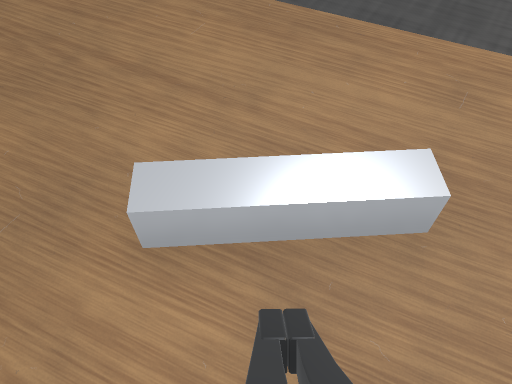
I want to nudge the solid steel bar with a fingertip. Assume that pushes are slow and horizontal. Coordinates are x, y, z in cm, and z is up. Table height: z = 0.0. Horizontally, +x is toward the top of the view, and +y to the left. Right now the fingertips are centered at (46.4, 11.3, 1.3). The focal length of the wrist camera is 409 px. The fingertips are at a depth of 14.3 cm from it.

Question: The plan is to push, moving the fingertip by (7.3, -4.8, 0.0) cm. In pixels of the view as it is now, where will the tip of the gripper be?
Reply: (381, 165)

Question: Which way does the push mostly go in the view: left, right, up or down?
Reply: up

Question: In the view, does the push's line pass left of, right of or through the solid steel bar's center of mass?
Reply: Right of it

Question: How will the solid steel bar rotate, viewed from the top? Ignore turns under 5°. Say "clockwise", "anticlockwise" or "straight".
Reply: anticlockwise
